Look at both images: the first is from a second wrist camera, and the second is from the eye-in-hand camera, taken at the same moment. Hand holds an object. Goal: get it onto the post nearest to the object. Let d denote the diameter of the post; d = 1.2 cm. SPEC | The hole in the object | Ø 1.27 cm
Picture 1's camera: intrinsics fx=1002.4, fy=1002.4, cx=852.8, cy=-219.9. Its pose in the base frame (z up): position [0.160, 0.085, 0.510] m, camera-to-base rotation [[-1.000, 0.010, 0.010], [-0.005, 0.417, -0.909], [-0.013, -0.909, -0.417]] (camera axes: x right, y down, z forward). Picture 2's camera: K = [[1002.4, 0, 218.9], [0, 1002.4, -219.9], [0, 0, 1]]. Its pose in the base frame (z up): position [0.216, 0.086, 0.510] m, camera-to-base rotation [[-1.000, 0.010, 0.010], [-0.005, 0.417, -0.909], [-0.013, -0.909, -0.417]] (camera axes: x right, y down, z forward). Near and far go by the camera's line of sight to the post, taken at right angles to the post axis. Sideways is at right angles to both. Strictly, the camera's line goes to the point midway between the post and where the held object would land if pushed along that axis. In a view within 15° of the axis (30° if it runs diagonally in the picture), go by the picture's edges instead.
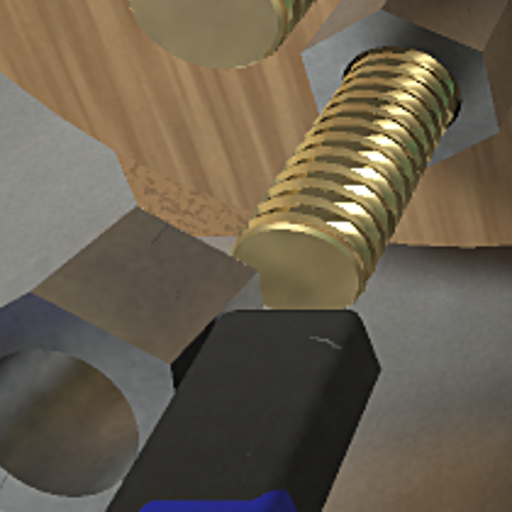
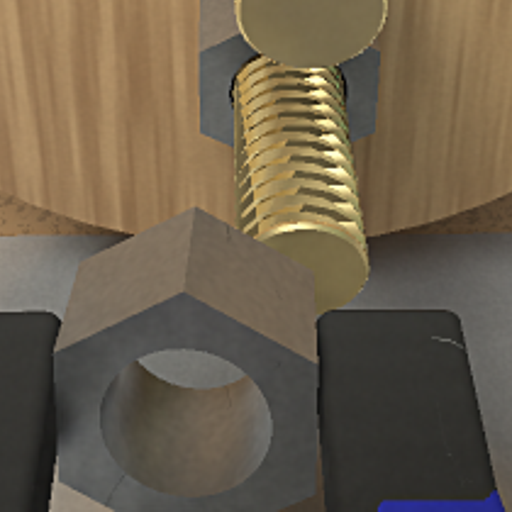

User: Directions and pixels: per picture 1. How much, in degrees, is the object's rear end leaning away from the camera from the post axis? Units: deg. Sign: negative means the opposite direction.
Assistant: -9
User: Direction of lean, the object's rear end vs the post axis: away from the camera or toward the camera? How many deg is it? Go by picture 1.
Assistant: Toward, 9°
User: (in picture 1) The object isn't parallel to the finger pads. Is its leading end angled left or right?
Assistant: Right
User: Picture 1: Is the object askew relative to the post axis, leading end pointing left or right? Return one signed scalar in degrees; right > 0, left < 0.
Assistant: 10
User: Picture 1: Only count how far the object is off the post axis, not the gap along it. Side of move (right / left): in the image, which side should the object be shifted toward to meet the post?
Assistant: Right
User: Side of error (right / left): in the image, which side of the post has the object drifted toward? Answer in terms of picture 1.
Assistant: Left
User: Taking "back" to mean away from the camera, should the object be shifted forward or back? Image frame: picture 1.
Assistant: forward
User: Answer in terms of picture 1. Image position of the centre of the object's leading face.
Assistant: (158, 323)
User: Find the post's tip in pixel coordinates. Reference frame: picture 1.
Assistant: (295, 274)
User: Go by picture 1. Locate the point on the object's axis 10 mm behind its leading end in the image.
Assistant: (57, 422)
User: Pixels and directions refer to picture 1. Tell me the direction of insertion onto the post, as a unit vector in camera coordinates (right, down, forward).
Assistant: [0.00, -0.42, 0.91]
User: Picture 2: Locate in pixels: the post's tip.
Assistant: (303, 274)
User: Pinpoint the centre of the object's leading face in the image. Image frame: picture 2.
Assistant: (196, 323)
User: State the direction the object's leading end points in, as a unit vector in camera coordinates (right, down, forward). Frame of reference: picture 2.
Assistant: [0.06, -0.20, 0.98]
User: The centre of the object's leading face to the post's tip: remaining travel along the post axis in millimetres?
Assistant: 5 mm
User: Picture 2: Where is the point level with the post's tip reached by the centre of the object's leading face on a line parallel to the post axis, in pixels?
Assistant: (198, 275)
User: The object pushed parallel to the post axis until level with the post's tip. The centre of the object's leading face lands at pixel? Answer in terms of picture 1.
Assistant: (191, 275)
